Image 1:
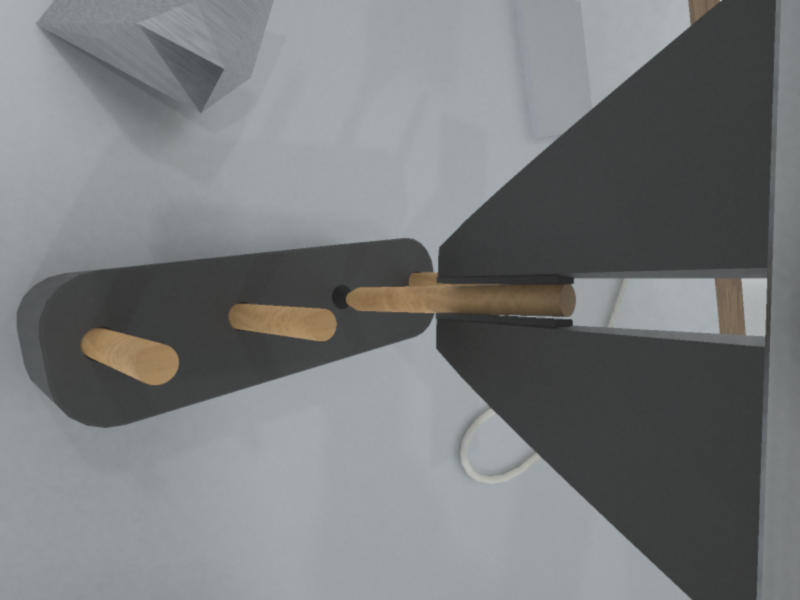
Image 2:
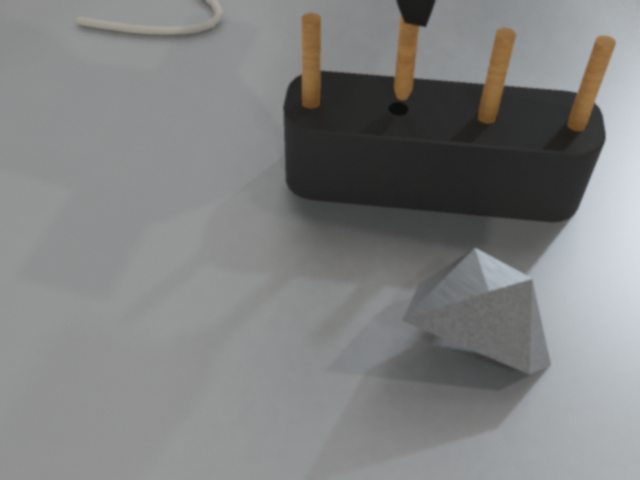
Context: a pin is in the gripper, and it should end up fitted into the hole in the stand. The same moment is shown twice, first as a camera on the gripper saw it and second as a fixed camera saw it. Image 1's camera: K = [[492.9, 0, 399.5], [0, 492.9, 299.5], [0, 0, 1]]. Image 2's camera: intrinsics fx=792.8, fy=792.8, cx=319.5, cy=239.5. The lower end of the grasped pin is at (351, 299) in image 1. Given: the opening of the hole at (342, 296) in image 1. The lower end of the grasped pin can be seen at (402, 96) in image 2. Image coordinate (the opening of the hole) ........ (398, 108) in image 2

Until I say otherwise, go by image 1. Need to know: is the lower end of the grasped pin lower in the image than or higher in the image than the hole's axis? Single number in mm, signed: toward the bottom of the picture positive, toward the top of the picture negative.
0.5
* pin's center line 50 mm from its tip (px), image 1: (529, 300)
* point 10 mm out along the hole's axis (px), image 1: (367, 297)
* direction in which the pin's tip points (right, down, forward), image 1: [-0.70, 0.00, 0.72]
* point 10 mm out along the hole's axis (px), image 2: (401, 83)
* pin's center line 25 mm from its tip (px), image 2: (409, 29)
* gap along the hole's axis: 4.8 mm
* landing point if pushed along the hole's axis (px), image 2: (400, 108)
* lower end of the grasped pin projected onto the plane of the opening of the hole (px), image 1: (340, 298)
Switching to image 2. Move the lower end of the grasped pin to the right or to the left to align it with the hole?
left
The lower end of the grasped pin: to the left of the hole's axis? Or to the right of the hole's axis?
right
